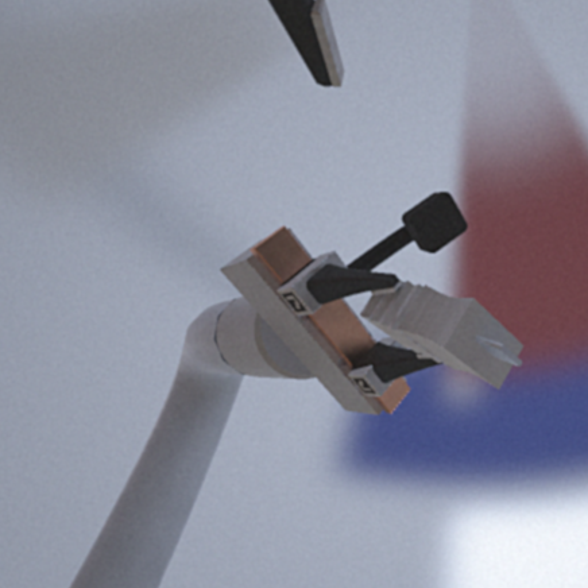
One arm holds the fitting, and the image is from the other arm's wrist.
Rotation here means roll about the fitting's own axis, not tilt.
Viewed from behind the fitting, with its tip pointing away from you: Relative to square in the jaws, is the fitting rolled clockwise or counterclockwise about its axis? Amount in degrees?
Clockwise, 19°
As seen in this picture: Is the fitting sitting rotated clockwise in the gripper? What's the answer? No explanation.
No
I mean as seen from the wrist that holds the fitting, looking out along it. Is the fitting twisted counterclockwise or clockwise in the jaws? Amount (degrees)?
Clockwise, 19°
